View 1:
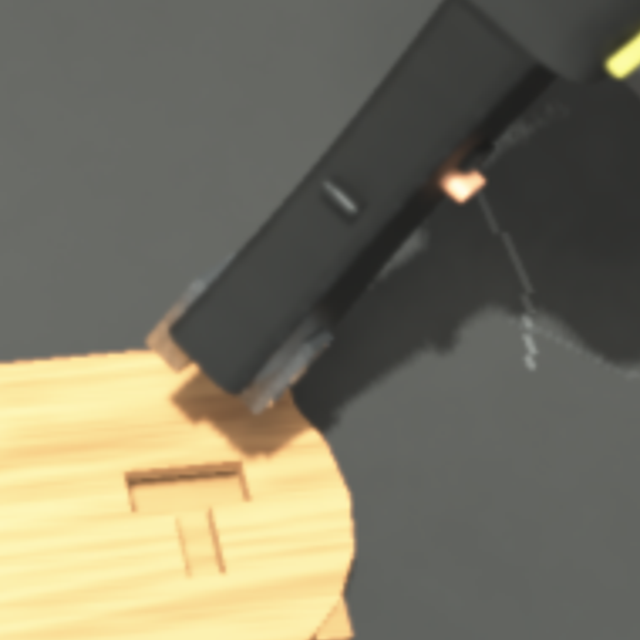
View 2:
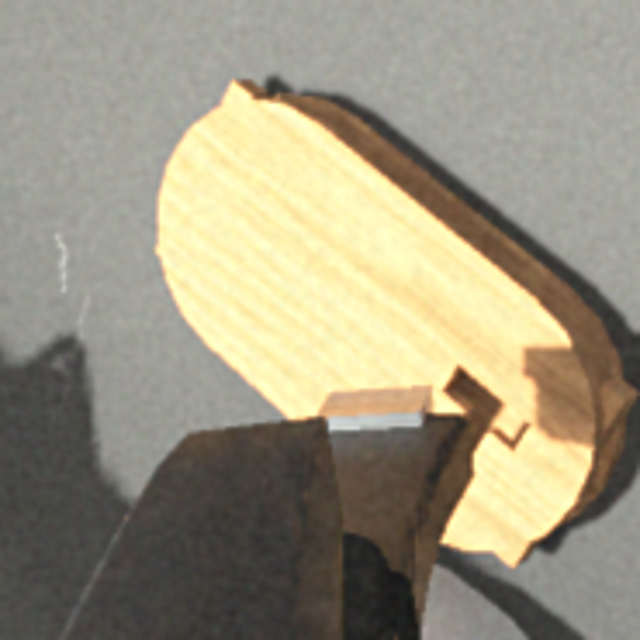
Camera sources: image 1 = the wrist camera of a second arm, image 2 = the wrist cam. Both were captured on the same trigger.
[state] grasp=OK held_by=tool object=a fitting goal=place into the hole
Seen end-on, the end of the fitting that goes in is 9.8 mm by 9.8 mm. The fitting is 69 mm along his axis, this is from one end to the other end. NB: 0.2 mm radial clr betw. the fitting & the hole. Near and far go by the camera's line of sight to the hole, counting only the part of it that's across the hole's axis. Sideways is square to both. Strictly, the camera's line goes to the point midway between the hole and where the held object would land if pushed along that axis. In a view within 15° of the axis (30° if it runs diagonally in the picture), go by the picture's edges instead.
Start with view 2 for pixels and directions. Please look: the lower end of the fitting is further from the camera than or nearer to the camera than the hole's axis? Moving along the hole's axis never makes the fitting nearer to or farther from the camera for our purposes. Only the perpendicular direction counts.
nearer
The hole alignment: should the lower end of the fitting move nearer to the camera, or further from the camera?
further
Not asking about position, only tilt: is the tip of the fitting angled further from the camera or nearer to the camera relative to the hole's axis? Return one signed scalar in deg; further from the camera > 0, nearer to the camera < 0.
21
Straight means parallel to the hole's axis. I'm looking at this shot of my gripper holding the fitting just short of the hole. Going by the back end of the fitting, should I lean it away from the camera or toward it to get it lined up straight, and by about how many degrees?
Away from the camera, 21°
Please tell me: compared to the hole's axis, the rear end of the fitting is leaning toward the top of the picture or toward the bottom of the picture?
down
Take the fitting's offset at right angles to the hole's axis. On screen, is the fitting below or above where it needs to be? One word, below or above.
above
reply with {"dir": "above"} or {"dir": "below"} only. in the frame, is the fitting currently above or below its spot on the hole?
{"dir": "above"}
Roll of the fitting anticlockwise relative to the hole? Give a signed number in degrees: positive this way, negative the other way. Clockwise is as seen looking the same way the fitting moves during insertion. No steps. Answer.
37
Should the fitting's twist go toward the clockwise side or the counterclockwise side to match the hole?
clockwise
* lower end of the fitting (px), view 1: [220, 365]
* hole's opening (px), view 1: [194, 520]
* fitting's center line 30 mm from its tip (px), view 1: [448, 104]
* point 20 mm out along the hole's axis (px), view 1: [243, 414]
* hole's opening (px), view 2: [471, 430]
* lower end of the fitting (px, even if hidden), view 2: [387, 435]
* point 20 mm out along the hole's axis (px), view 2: [362, 478]
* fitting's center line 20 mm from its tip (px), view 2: [349, 514]
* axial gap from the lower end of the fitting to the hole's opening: 18.9 mm
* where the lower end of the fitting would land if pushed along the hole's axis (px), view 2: [489, 391]
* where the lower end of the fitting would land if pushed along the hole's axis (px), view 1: [176, 468]
